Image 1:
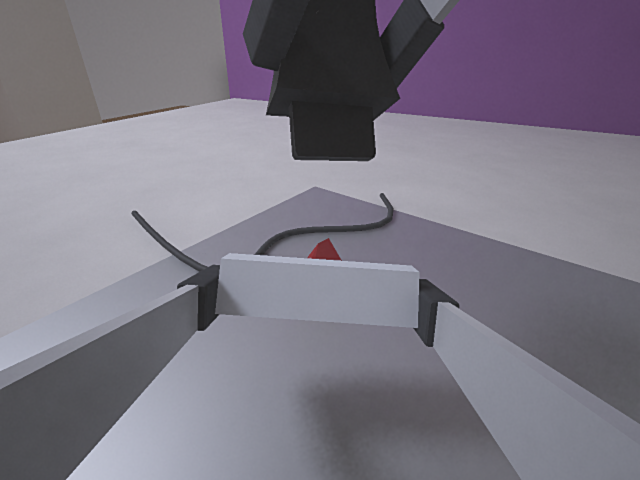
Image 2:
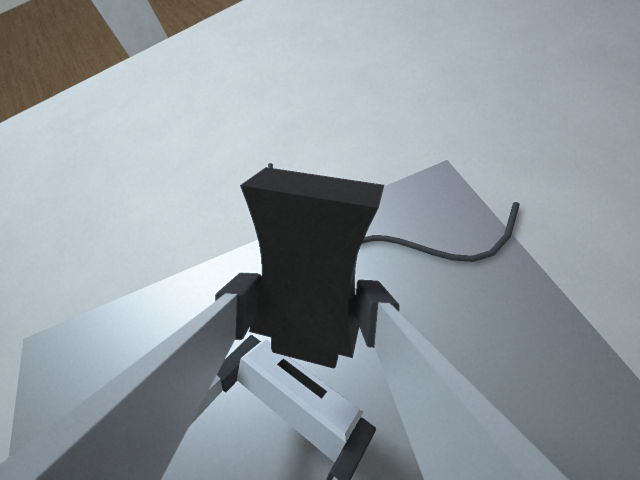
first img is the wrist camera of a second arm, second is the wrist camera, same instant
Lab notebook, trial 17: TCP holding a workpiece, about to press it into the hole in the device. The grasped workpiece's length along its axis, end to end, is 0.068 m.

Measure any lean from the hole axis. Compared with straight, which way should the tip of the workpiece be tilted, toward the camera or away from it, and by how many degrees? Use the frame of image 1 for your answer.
Toward the camera, 6°
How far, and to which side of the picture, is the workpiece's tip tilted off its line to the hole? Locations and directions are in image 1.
8° to the right
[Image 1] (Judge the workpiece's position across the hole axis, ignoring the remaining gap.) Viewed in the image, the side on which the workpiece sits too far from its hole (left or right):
Right
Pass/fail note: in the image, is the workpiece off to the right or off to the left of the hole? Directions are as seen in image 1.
Off to the right
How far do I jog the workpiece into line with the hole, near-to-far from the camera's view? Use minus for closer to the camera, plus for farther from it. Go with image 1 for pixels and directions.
+13.6 mm
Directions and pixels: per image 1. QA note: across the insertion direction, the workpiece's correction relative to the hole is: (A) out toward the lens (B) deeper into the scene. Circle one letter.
B
